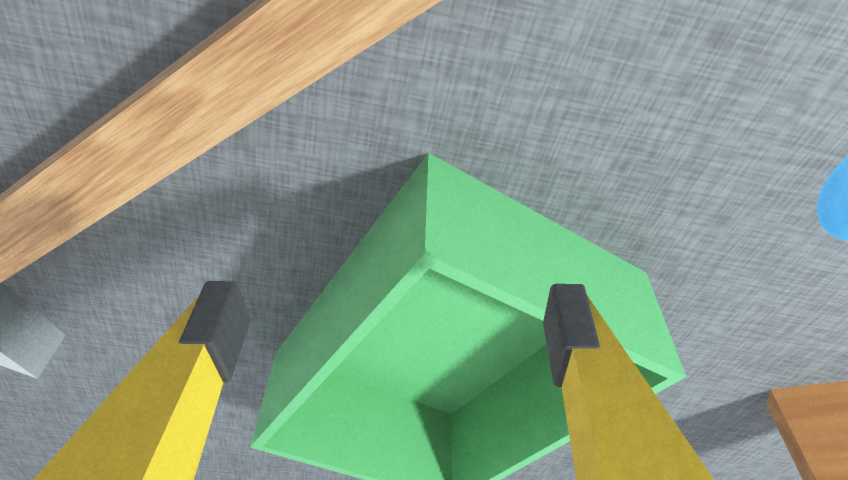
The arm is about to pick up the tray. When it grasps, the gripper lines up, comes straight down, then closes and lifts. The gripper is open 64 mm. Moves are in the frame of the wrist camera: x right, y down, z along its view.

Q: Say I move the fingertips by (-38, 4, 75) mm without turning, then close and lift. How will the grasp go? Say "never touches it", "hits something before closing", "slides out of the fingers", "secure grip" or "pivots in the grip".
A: secure grip

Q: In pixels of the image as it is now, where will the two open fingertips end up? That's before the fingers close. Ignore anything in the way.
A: (209, 288) and (389, 290)
